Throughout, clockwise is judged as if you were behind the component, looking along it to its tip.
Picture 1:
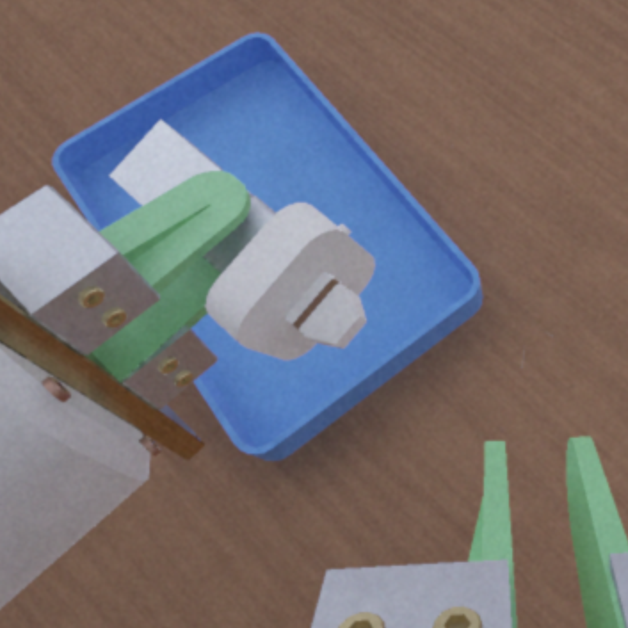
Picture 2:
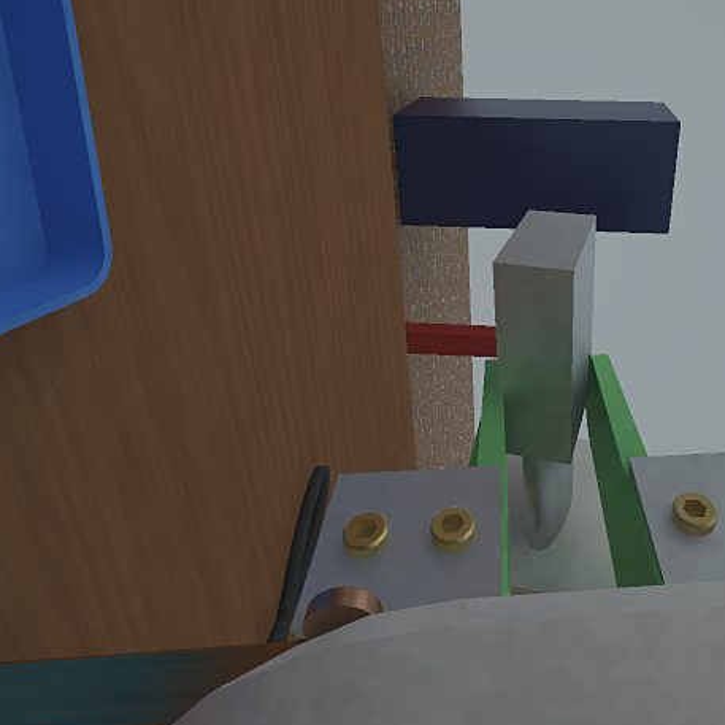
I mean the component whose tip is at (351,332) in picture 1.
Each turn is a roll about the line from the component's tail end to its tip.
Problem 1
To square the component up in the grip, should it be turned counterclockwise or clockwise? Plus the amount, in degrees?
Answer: counterclockwise, 17.6°
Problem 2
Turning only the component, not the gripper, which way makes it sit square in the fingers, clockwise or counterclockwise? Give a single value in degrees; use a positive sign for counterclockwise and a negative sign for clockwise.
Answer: 17.6
